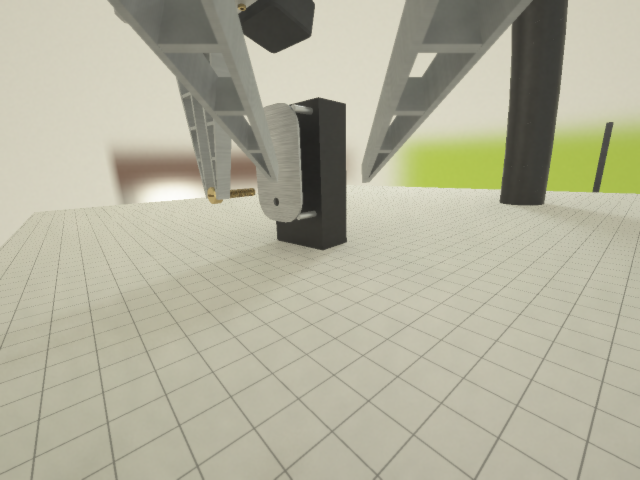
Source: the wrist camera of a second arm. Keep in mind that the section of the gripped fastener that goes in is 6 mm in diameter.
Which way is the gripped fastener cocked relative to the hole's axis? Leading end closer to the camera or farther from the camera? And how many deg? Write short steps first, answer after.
If it were straight, the gripped fastener would be seen about 56° from end-on
It's seen about 56° from end-on
Its back end leans 56 - 56 = 0°
=> 0°
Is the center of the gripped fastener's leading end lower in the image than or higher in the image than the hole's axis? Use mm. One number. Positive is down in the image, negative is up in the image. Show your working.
Leading end at (253, 191), hole at (276, 201)
Gap along the axis ≈ 21.2 mm
Pushed straight in, it lands at (275, 189)
Its miss has a component of 12.1 px up in the image
Scale that way ≈ 1.25 px/mm
Offset = 12.1 / 1.25 = 9.7 mm
=> -9.7
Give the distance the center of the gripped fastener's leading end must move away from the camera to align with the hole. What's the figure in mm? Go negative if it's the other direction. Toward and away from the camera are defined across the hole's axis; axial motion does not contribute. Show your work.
Leading end at (253, 191), hole at (276, 201)
Gap along the axis ≈ 21.2 mm
Pushed straight in, it lands at (275, 189)
Its miss has a component of 0.8 px closer to the camera
Scale that way ≈ 0.77 px/mm
Offset = 0.8 / 0.77 = 1.0 mm
=> 1.0
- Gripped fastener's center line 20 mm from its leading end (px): (229, 194)
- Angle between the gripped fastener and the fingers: 90°
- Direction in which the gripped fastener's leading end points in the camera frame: [0.67, -0.20, 0.71]
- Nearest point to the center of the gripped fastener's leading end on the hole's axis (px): (254, 204)
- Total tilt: 0°
